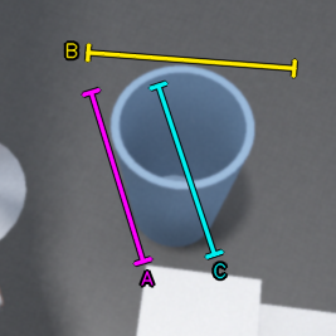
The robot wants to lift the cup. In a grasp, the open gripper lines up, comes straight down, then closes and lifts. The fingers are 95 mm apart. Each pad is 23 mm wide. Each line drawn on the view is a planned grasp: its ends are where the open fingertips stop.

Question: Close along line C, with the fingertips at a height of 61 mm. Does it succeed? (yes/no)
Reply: yes
